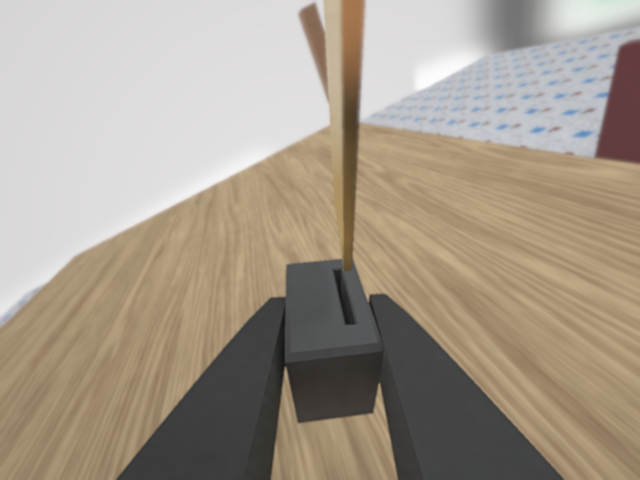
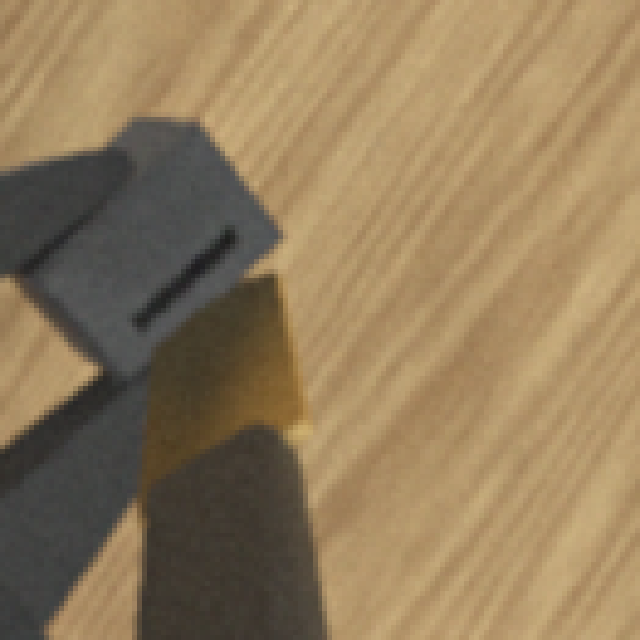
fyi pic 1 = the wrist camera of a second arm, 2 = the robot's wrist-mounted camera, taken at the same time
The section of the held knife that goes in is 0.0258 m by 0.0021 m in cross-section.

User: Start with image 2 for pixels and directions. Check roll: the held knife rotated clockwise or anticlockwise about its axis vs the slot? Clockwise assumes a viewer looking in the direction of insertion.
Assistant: Clockwise
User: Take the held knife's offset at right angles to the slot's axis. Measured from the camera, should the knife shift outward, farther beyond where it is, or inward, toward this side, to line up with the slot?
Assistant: Outward
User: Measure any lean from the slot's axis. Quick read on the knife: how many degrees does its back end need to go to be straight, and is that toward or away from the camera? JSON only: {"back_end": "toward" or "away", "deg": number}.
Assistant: {"back_end": "away", "deg": 14}
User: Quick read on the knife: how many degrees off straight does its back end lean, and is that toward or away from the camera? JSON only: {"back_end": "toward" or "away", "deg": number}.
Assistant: {"back_end": "toward", "deg": 14}
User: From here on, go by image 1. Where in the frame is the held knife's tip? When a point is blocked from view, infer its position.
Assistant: [342, 245]
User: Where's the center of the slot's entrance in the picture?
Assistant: [343, 292]
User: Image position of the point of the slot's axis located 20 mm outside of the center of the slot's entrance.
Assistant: [344, 248]
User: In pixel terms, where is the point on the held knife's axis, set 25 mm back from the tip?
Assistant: [341, 185]
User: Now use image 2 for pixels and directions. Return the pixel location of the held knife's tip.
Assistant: [216, 300]
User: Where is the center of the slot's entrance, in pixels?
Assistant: [186, 280]
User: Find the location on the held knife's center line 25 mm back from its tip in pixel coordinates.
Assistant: [218, 350]
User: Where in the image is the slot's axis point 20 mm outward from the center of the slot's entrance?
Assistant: [222, 295]
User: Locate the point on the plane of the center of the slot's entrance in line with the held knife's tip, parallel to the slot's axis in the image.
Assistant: [175, 283]
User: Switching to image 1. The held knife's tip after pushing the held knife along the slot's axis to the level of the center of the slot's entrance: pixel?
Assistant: [341, 297]
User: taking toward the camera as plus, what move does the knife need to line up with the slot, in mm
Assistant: -2 mm
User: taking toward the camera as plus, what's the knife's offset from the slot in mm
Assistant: +2 mm
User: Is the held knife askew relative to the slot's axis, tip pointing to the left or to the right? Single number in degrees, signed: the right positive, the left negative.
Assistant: 1
